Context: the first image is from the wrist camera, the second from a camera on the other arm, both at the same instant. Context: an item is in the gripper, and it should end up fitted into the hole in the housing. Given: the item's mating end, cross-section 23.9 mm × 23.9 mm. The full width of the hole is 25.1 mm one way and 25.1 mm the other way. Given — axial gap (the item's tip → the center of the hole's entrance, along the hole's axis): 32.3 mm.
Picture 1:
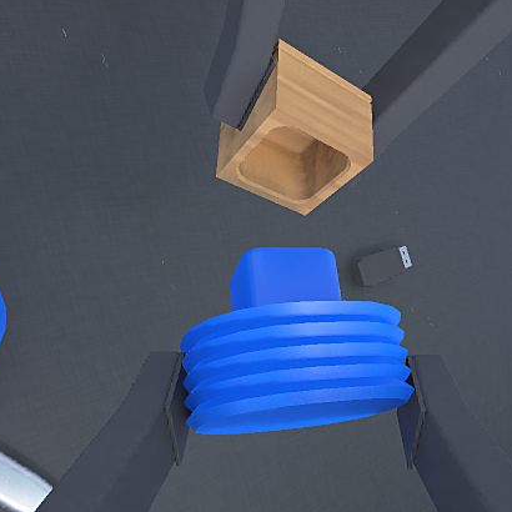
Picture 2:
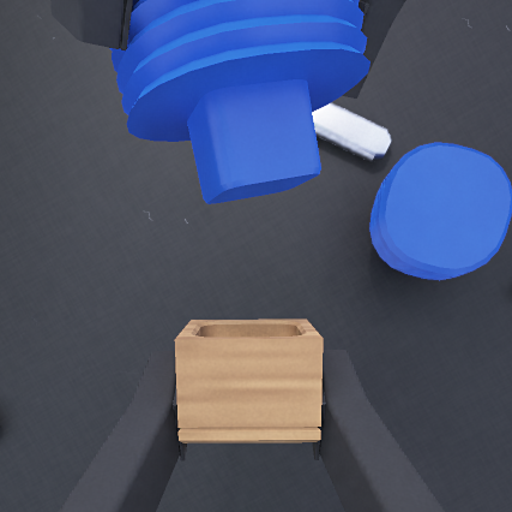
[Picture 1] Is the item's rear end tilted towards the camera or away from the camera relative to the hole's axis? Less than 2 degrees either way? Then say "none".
away
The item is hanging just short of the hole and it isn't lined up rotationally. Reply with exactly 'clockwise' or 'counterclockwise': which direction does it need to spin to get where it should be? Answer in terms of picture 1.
clockwise
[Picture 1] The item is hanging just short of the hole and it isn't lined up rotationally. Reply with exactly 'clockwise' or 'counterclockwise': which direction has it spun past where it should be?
counterclockwise
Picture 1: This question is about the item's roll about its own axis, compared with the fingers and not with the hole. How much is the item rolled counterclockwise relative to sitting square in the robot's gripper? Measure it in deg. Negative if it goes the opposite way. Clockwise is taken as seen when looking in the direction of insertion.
-17
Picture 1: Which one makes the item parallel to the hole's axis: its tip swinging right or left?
right
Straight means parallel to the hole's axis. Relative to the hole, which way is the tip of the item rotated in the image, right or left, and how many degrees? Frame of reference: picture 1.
Left, 9 degrees
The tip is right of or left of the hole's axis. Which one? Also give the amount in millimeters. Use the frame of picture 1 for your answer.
left, 2.6 mm
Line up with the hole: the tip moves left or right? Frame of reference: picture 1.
right
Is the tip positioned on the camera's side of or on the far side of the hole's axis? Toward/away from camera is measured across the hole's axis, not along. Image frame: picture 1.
camera's side
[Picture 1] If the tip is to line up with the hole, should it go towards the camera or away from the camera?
away
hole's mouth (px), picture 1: (292,169)
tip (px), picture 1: (280,267)
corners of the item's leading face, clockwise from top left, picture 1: (246,247), (336,248), (307,283), (228,284)
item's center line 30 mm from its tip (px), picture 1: (294,380)
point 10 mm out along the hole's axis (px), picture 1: (291,198)
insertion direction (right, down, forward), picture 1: [0.02, -0.94, 0.35]
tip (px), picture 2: (260,189)
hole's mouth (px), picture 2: (248,328)
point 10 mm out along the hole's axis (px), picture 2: (248,286)
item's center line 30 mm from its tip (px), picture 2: (234,50)
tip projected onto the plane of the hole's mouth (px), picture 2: (261,327)
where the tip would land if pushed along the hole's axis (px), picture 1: (283,164)
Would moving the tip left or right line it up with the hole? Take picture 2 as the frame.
left
